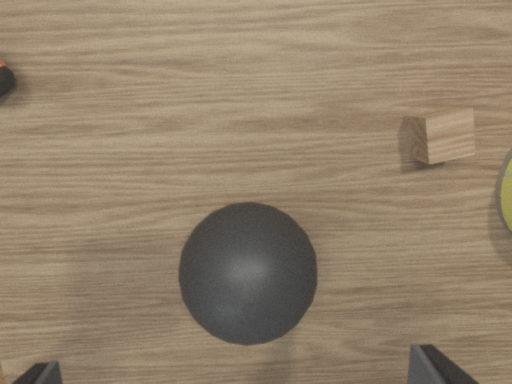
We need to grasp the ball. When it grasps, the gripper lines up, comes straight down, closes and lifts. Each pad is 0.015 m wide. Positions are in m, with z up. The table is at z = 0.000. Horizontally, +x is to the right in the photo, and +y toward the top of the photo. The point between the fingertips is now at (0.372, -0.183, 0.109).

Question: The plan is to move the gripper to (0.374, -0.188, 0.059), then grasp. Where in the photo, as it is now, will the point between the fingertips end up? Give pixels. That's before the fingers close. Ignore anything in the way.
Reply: (245, 296)

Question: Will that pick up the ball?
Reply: No
